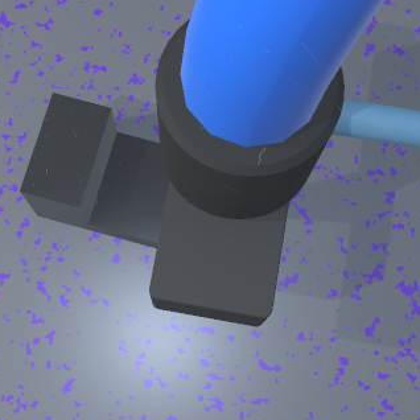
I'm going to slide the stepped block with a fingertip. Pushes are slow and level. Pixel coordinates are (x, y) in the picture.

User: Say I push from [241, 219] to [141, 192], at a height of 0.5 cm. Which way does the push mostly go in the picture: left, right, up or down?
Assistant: left

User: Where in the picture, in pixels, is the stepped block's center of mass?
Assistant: [94, 172]

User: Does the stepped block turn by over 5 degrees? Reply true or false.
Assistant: false
